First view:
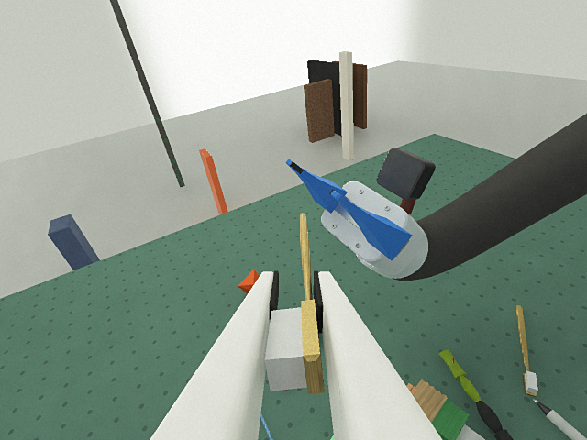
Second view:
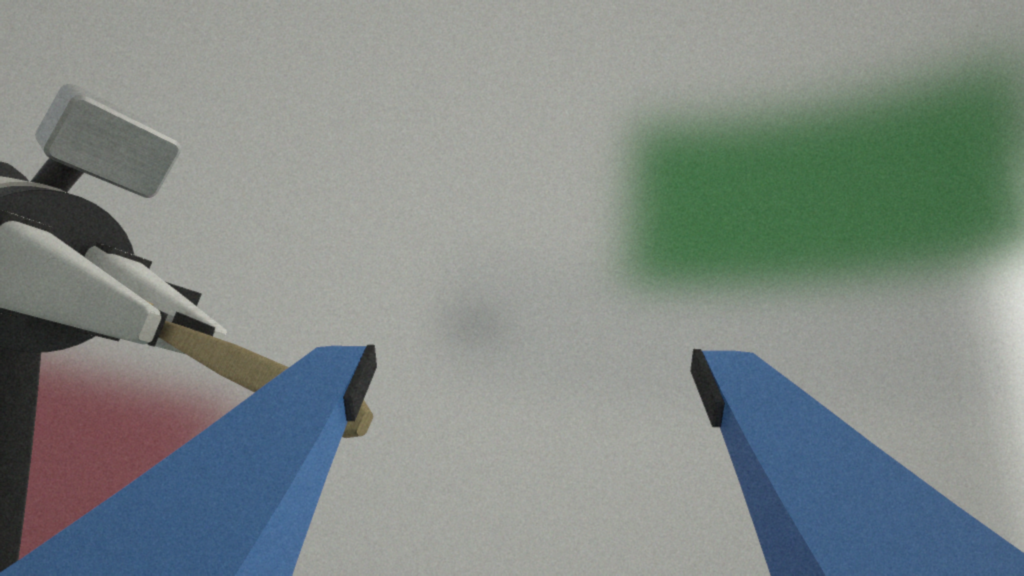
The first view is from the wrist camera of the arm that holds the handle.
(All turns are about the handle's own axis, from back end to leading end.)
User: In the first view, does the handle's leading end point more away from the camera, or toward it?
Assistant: Away
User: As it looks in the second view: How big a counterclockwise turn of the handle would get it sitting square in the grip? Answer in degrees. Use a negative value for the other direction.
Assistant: 7.1
